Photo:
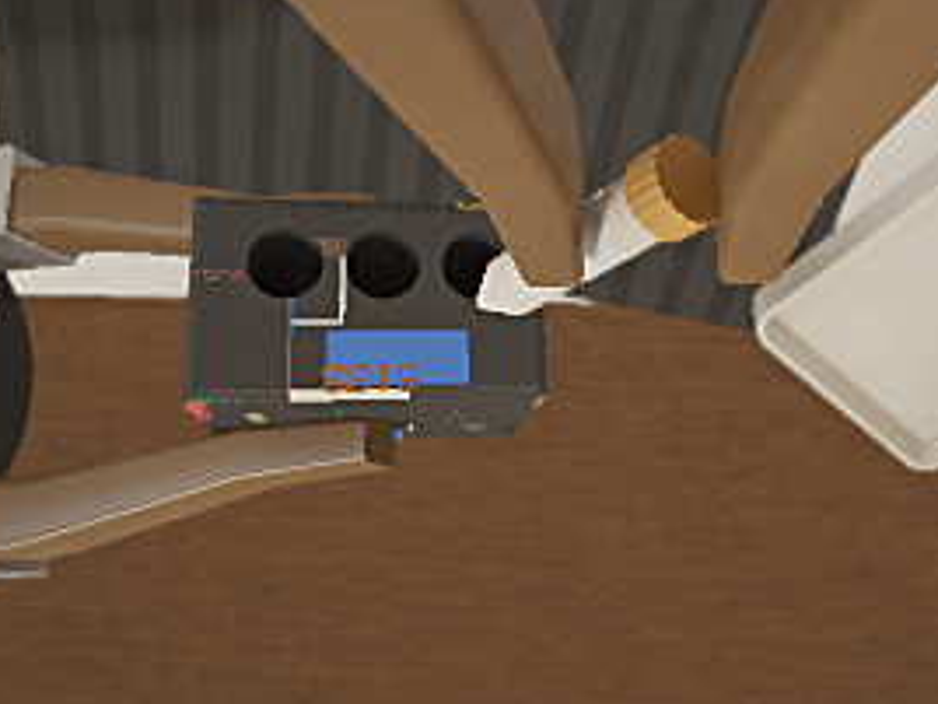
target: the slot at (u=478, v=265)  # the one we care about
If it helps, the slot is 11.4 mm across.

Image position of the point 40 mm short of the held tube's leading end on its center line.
(654, 201)
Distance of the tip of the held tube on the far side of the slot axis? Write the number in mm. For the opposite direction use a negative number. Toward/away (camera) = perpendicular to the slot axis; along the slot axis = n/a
-8.4
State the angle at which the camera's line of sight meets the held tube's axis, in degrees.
36 degrees
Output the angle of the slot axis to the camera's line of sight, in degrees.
17 degrees
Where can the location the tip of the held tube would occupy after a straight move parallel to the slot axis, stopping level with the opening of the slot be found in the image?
(476, 319)
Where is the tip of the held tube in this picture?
(483, 301)
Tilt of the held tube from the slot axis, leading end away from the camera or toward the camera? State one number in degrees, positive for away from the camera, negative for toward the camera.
-14
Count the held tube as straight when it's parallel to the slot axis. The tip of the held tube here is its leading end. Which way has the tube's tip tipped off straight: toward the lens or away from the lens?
Toward the lens, by 14°.
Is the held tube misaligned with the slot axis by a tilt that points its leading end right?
No
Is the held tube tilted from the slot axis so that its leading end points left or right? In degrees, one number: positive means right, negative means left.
-22
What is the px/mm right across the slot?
6.3
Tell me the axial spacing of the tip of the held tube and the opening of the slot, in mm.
10.9 mm
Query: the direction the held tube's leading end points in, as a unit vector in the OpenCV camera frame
[-0.61, 0.32, 0.72]
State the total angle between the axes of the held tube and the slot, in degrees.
26 degrees
